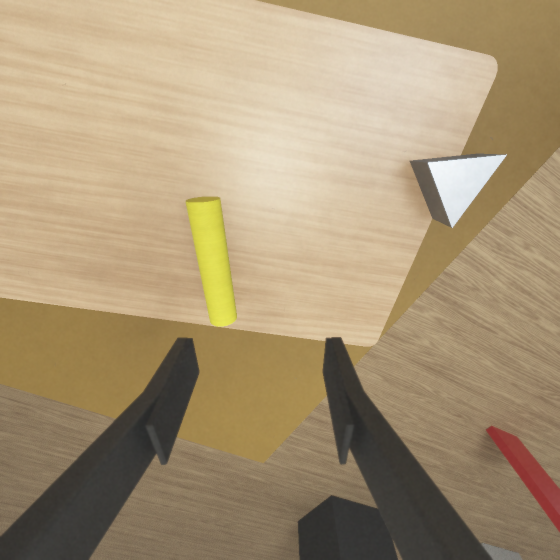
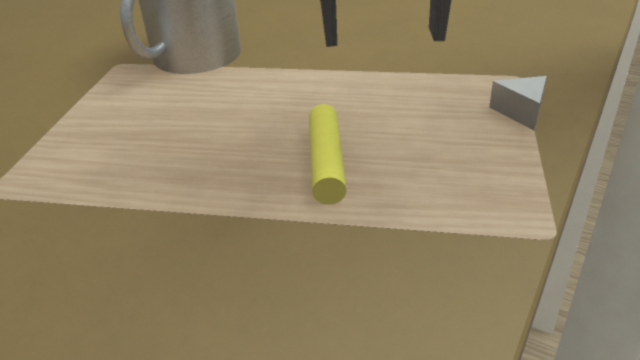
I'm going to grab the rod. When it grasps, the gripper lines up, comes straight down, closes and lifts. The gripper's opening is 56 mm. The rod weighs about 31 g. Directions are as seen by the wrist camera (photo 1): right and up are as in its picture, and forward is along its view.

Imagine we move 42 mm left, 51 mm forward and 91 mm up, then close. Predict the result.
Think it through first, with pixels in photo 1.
Open fingertips: (156, 189) and (243, 189)
Their height above the table: 7 mm
Way in: clear.
The fingers overlap it by 15 mm from their tips.
Width at the pads: 21 mm
Once gripped, the pads press on it head-on.
Weight: about 31 g
Center of mass: (214, 265), 45 mm horizontally from the middle of where it's gripped
The pads can hold that.
Answer: It's held firmly, and lifts cleanly.

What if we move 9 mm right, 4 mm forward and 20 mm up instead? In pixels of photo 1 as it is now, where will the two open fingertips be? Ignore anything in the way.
(218, 309) and (341, 309)

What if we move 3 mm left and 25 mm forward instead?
(206, 340) and (310, 340)

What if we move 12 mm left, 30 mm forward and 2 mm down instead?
(192, 343) and (292, 343)

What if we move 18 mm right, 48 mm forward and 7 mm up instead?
(249, 321) and (339, 321)

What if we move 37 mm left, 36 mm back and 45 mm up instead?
(34, 242) and (220, 241)

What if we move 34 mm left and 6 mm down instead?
(120, 368) and (247, 367)

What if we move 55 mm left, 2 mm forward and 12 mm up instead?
(75, 326) and (200, 325)

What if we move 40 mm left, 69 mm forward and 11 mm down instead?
(171, 341) and (250, 341)
